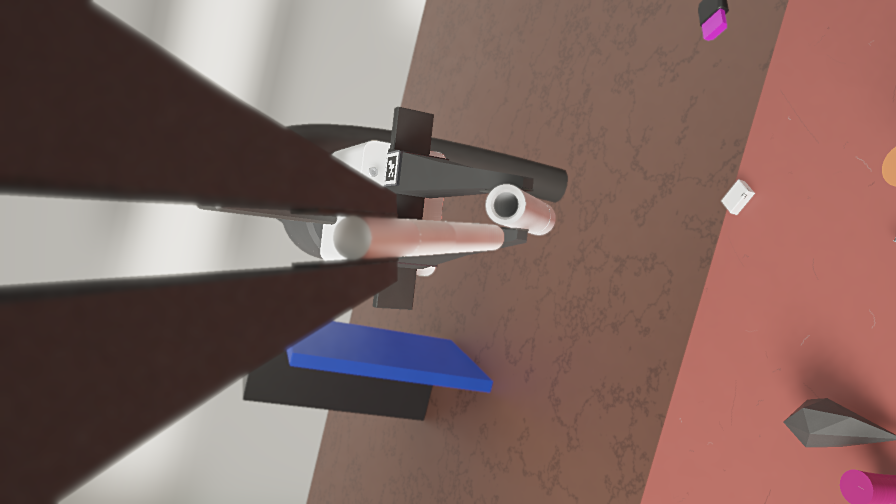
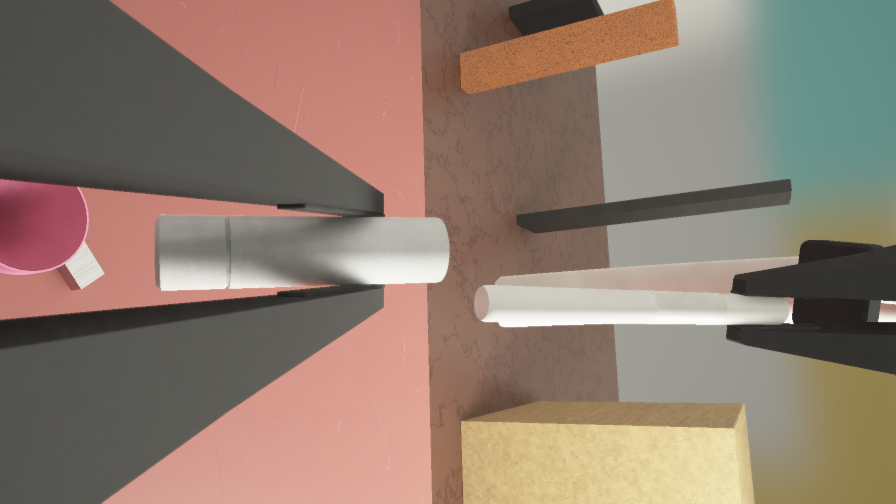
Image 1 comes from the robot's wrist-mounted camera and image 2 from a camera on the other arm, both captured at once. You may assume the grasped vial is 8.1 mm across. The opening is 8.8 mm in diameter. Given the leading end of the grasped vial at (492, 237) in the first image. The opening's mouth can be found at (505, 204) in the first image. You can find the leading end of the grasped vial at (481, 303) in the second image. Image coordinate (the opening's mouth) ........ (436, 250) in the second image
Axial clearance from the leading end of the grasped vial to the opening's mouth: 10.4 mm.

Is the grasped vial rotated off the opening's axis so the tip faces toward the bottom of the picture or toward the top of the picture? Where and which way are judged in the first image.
up

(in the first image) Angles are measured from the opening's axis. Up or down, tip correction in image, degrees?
Down 3°

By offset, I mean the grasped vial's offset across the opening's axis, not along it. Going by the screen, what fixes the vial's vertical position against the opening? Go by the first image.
Bring it higher

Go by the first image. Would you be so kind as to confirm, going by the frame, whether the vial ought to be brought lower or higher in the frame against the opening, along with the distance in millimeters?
Higher, 11.4 mm
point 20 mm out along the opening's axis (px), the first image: (488, 197)
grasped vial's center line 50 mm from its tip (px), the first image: (434, 237)
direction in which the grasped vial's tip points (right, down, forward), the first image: [0.36, -0.02, 0.93]
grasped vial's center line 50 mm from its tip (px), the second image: (661, 307)
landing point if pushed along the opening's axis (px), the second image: (437, 305)
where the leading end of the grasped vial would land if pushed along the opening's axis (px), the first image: (501, 239)

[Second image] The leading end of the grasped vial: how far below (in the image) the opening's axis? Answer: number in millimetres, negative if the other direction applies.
11.7

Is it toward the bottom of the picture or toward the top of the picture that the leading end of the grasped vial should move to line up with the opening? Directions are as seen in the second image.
up
